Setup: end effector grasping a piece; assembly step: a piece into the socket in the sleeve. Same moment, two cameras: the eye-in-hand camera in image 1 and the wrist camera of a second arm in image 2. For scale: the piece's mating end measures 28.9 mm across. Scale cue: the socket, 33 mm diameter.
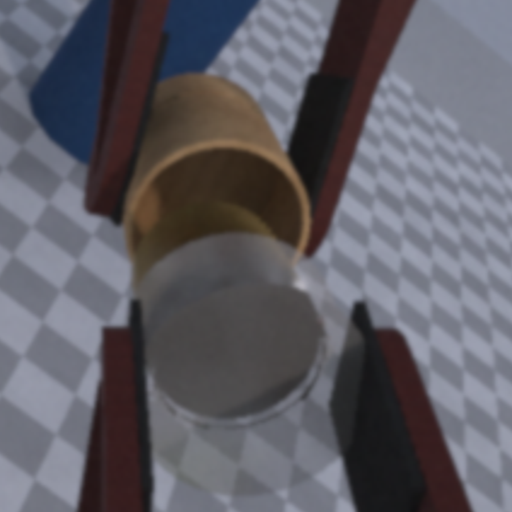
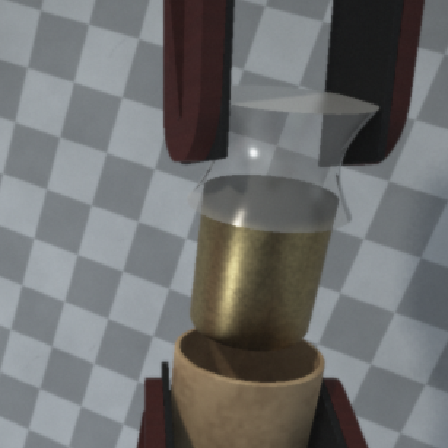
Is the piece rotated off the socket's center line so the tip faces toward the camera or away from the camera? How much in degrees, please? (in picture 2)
Away, 5°
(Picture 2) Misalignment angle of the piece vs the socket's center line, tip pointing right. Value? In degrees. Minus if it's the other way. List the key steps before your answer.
Tip at (247, 323)
50 mm back along its center line: (286, 100)
If it were straight, that would be at (280, 98)
The difference has a component of 6.0 px right
At about 5.0 px/mm, that's 6.0 / 5.0 = 1.2 mm
Its tail end leans asin(1.2 / 50) = 1° that way, so its tip points left
Final answer: -1
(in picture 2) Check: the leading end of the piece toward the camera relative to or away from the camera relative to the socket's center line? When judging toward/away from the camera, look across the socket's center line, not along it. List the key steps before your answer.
Picture 2: tip at (247, 323), socket at (248, 350)
Picture 1: tip at (205, 271), socket at (216, 229)
Let g be the gap along the axis, d the offset away from picture 2's camera, and s the offset to the right in picture 2
s ≈ -1.3 mm
In picture 2 it looks 6.5 mm out along the axis: 0.92 g + 0.4 d = 6.5
In picture 1 it looks -4.3 mm across the axis (right is positive): -0.72 d - 0.69 s = -4.3
Solving: g = 3.9 mm, d = 7.2 mm
Final answer: Away
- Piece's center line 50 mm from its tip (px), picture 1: (251, 394)
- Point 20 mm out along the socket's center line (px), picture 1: (231, 276)
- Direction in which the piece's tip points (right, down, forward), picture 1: [0.00, -0.44, 0.90]
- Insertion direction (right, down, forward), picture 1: [0.02, -0.51, 0.86]
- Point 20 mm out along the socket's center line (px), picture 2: (261, 268)
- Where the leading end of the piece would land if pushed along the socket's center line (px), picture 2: (245, 338)
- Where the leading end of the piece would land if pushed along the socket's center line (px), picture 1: (203, 262)
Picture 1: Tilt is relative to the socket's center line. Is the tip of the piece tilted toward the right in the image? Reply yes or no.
no
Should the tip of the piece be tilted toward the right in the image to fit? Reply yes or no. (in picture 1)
yes
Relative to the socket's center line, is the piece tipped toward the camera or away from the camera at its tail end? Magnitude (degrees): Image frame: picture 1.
Toward, 4°
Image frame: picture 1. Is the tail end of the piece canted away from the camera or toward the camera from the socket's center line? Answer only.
Toward
